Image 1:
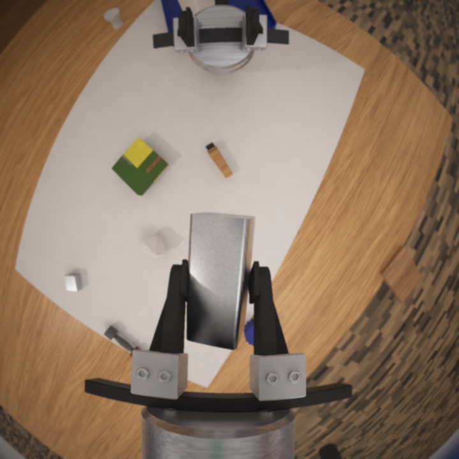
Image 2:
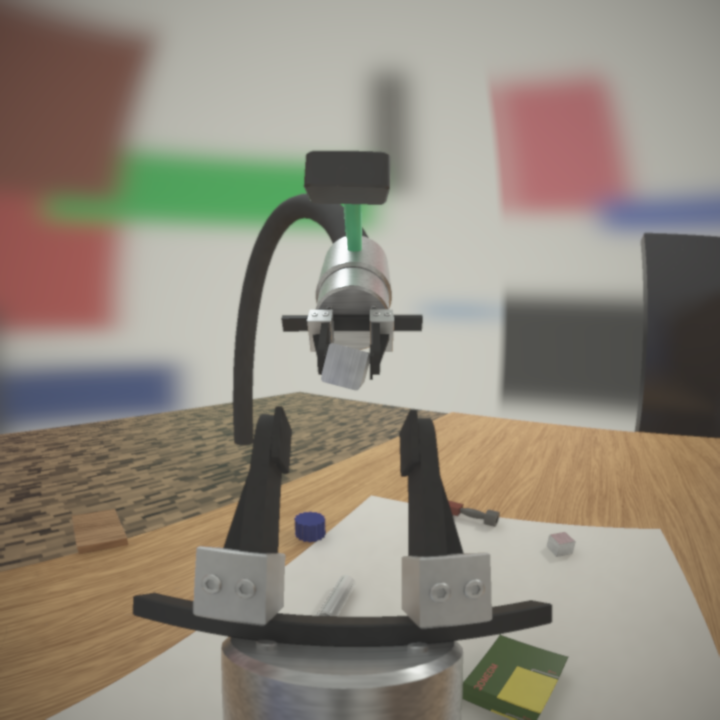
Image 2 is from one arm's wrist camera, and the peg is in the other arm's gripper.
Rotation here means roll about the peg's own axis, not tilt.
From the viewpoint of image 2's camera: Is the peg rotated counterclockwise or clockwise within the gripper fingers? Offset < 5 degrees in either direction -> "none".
clockwise
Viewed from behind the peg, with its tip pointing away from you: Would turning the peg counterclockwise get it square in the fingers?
no
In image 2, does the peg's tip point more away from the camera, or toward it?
toward
